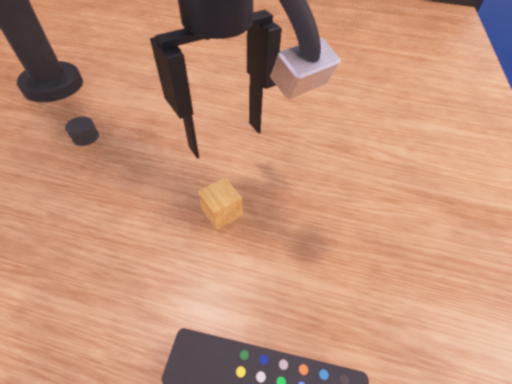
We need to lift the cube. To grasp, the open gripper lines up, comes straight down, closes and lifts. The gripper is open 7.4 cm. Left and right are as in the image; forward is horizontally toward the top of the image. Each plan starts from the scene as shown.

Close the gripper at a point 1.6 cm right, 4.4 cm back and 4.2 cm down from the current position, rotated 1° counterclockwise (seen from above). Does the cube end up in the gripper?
No

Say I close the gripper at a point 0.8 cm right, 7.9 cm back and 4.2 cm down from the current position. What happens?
It's held firmly, and lifts cleanly.

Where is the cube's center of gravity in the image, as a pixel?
(220, 203)
